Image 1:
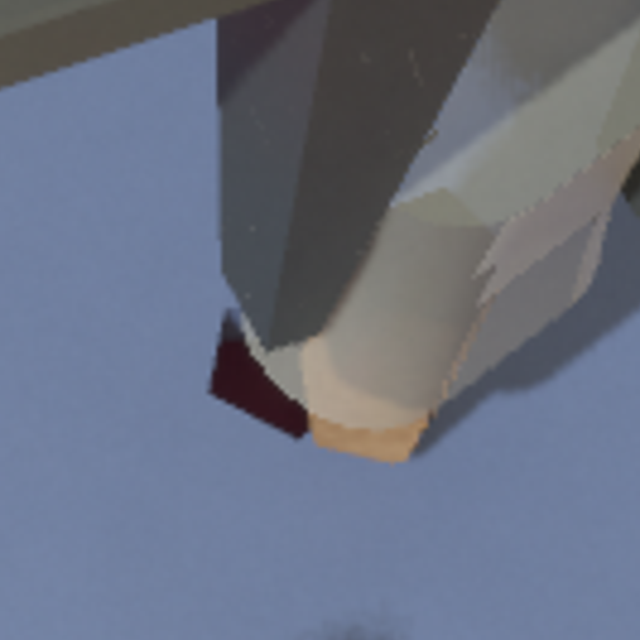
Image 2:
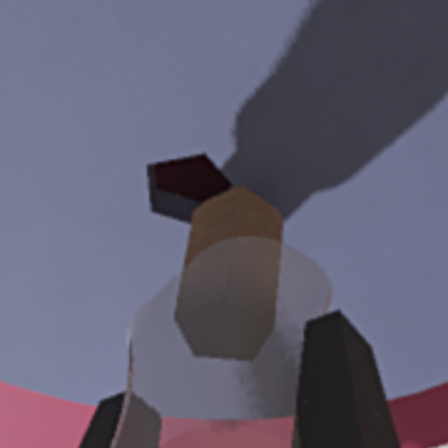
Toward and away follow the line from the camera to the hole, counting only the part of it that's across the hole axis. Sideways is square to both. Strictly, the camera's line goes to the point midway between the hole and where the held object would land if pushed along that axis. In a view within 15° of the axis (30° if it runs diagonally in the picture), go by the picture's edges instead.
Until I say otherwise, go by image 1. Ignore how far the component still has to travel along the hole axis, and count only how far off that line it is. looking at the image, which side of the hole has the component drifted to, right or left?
right
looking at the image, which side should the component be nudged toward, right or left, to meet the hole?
left
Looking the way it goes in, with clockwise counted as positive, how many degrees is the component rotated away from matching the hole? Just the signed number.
-17
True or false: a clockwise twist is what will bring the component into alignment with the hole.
True
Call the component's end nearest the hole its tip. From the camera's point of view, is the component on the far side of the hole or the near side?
The near side
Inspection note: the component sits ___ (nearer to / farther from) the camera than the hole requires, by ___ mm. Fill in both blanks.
Nearer to, 1.9 mm
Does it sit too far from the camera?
No.
